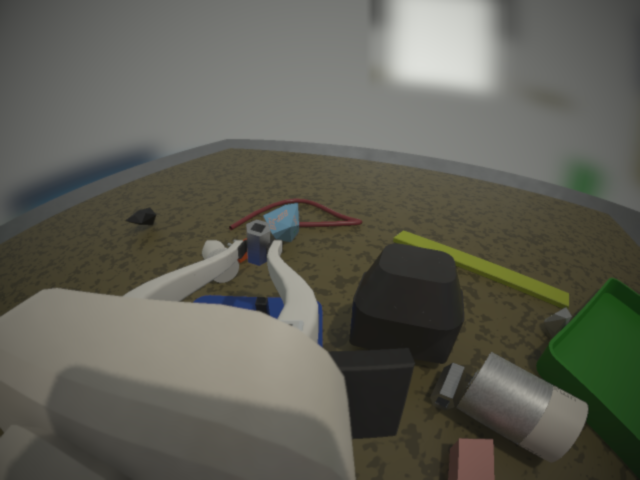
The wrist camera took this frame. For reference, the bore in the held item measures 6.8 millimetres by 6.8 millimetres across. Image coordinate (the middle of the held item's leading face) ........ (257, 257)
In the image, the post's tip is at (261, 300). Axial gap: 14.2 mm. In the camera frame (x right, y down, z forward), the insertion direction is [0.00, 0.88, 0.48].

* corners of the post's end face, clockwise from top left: (257, 296), (266, 297), (265, 303), (255, 303)
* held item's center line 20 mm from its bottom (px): (258, 231)
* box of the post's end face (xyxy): [255, 296, 266, 303]
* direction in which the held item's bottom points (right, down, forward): [-0.15, 0.74, 0.65]
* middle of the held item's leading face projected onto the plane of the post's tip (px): (260, 277)

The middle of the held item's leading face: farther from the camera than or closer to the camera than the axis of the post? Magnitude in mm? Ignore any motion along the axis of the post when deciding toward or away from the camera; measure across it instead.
farther, 22 mm

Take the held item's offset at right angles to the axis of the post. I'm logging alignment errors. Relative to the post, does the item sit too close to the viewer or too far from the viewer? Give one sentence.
It sits too far from the viewer.

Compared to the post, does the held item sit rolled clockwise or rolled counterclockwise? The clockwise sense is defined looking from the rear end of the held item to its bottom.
clockwise

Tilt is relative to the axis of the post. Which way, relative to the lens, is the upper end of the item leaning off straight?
Toward the lens
